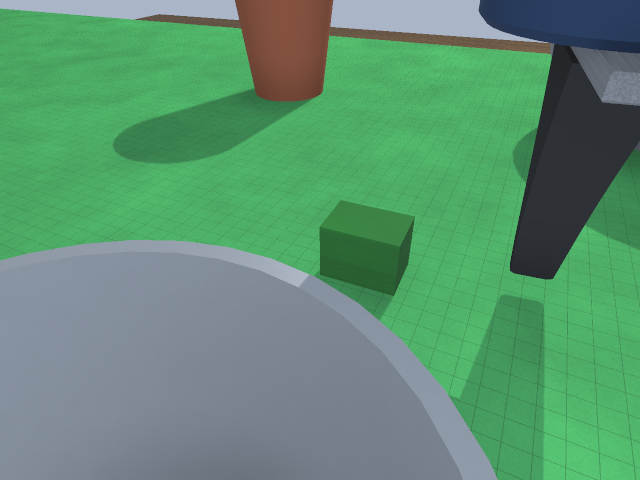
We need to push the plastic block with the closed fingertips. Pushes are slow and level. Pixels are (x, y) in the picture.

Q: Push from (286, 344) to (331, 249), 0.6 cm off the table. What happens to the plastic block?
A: It slides, and turns clockwise by about 40° (seen from above).
